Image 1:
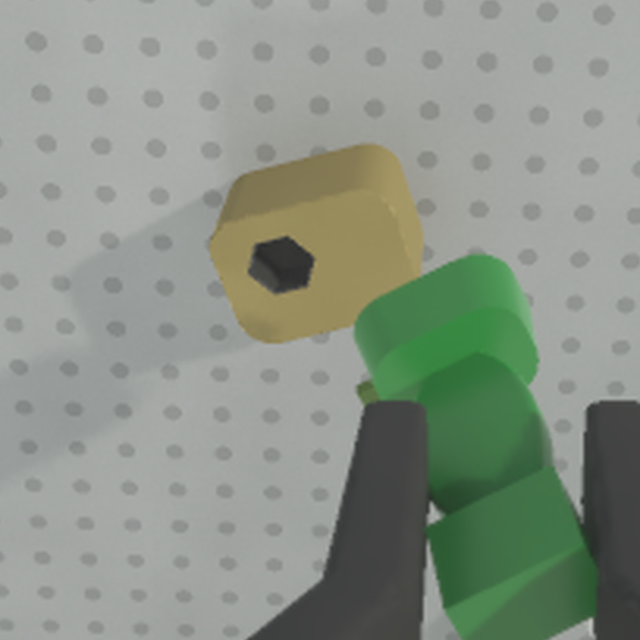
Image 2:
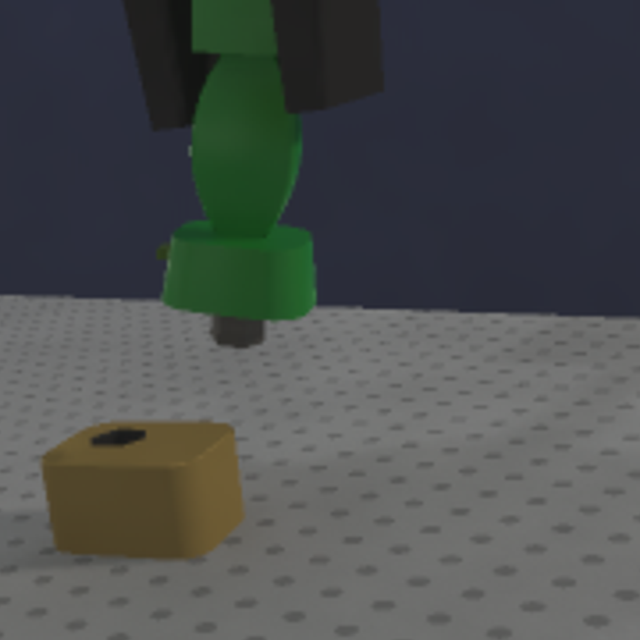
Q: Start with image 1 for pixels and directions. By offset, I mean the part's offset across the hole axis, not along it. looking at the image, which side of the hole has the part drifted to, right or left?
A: right

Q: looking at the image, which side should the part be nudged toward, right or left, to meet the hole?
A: left

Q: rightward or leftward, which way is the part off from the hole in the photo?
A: rightward

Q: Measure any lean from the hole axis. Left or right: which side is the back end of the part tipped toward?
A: Right

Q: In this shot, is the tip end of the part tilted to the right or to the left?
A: It's tilted to the left.

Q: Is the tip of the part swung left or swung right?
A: It's swung left.

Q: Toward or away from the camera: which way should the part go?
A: Away from the camera

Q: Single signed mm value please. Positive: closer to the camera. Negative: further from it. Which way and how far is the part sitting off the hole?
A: 10.6

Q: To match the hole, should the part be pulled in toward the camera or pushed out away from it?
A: Pushed out

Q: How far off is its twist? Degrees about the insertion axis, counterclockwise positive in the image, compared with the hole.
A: +7

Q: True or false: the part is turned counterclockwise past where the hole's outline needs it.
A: True
